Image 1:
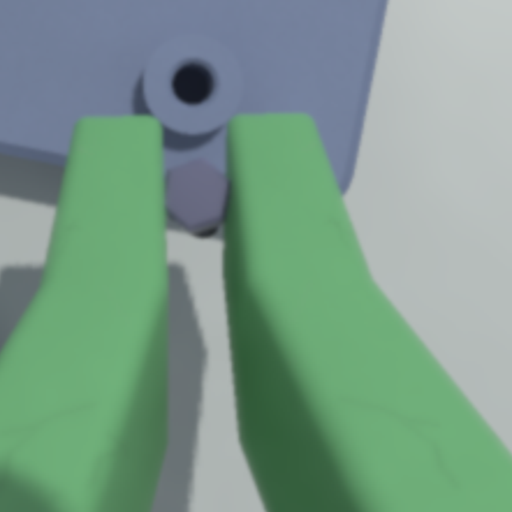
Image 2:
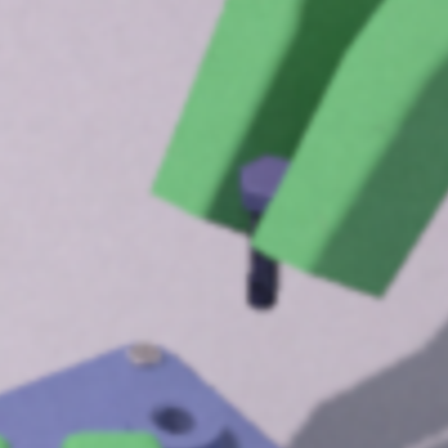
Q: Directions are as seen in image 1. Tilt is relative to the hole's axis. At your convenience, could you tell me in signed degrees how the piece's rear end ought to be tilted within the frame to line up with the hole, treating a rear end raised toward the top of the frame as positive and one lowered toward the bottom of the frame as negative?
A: -11.6°
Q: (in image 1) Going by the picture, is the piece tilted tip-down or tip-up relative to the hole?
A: tip-down
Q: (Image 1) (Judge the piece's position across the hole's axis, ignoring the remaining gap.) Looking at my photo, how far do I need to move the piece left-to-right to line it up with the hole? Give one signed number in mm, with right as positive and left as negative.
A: -0.7 mm
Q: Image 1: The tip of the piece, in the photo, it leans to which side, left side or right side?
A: right
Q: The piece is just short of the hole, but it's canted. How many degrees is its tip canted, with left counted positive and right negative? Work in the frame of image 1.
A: -4.6°
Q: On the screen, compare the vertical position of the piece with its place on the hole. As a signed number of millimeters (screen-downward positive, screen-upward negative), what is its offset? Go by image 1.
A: +15.5 mm
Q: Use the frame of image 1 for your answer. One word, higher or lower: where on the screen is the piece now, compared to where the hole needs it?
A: lower
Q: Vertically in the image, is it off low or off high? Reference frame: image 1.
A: Low
